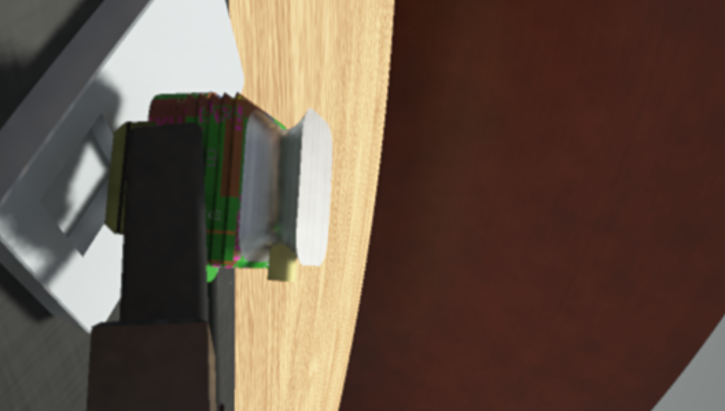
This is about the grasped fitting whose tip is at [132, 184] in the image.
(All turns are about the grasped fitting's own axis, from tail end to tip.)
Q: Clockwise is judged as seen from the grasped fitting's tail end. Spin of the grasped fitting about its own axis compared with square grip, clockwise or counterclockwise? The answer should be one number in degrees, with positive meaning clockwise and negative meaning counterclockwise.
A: -27
